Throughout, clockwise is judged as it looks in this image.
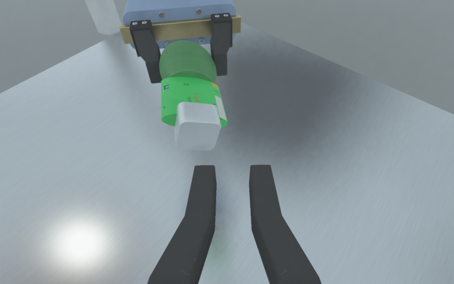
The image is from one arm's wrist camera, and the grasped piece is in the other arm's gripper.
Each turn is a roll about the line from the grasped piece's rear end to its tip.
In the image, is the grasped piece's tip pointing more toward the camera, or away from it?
toward
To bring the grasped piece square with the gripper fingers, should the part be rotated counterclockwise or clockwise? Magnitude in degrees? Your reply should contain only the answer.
counterclockwise, 16°
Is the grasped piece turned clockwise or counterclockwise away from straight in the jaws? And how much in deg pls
clockwise, 16°
